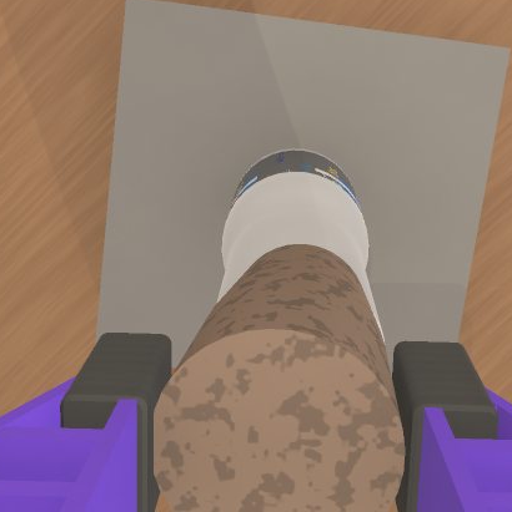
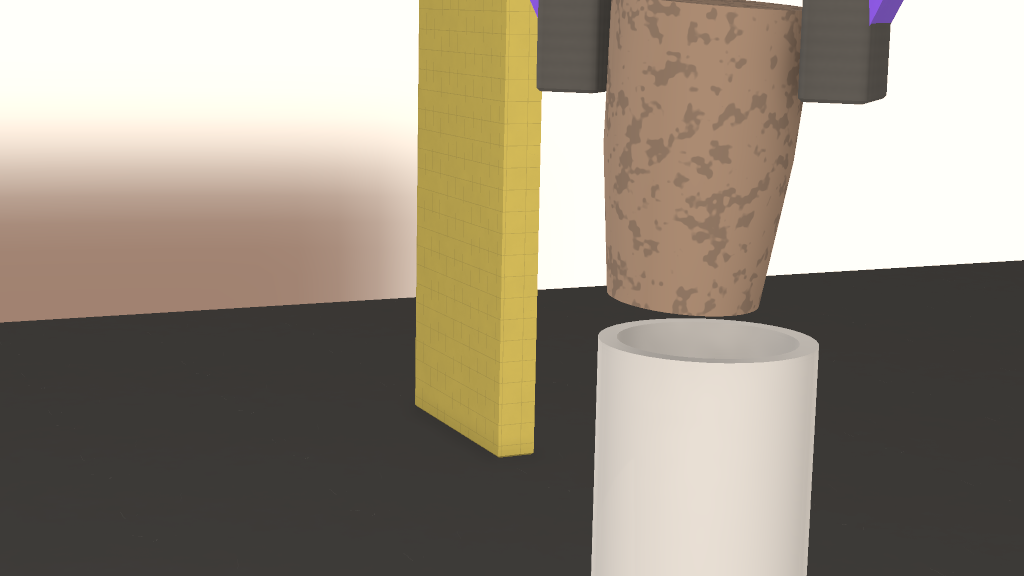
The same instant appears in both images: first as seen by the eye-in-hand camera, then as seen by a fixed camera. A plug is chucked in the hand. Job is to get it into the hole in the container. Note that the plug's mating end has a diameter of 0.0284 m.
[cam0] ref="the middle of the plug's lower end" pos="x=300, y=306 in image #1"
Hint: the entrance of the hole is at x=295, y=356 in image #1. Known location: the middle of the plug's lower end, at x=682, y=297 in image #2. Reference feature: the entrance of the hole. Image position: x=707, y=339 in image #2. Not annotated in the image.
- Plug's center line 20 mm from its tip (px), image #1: x=292, y=356
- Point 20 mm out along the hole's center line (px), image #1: x=295, y=412
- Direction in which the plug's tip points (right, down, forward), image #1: [0.06, -0.14, 0.99]
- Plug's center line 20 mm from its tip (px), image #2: x=696, y=167
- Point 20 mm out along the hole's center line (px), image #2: x=712, y=216
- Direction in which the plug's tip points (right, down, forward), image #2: [-0.08, 0.97, 0.22]
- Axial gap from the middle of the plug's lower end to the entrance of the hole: 9.2 mm
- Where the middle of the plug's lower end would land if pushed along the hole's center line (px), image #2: x=680, y=356
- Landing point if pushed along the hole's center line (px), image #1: x=300, y=286

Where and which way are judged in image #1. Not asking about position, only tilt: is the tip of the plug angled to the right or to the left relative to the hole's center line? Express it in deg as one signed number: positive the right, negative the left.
+4

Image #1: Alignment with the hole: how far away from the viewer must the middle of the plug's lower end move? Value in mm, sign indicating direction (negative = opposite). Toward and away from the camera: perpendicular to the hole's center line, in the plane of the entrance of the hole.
+14.4

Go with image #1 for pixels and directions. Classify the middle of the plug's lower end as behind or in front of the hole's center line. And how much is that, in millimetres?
14.4 mm in front

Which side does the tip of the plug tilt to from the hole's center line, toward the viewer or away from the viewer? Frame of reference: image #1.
Away

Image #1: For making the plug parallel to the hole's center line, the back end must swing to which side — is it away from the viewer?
Yes
